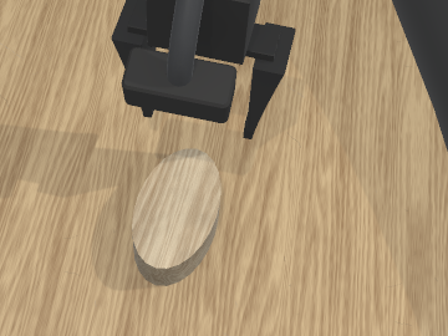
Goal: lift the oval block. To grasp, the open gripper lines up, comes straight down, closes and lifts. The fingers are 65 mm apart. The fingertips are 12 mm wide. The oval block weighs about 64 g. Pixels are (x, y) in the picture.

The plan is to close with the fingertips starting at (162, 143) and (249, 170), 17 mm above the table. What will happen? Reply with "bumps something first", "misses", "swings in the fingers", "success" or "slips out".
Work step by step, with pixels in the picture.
Way in: clear.
The fingers overlap it by 8 mm from their tips.
They meet a corner or a slope.
That's too steep for friction to hold.
Answer: slips out
